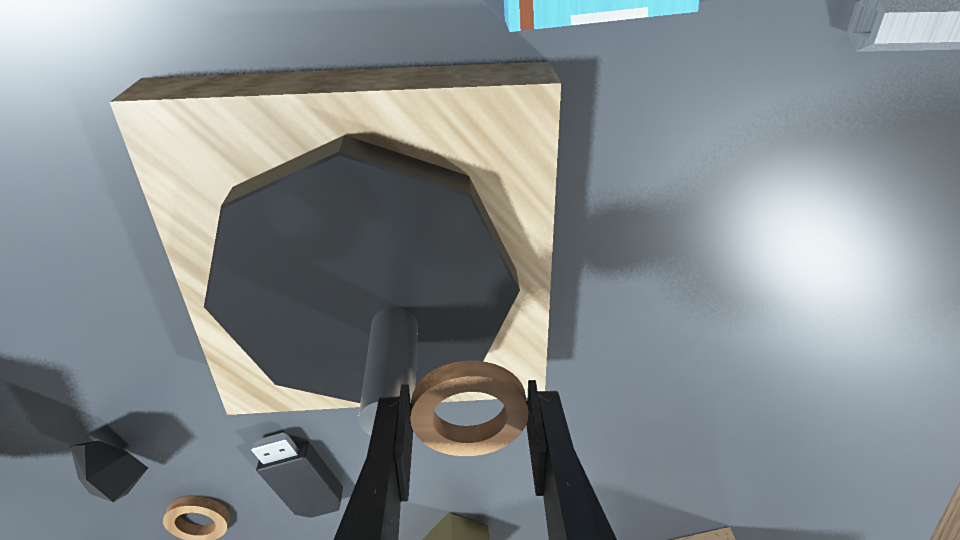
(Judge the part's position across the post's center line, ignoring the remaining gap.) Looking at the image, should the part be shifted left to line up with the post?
Yes

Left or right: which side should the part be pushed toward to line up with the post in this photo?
left

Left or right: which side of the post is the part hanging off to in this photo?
right

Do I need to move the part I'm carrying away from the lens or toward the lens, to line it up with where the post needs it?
I need to move it away from the lens.

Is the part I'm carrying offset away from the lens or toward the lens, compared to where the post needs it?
It's offset toward the lens.
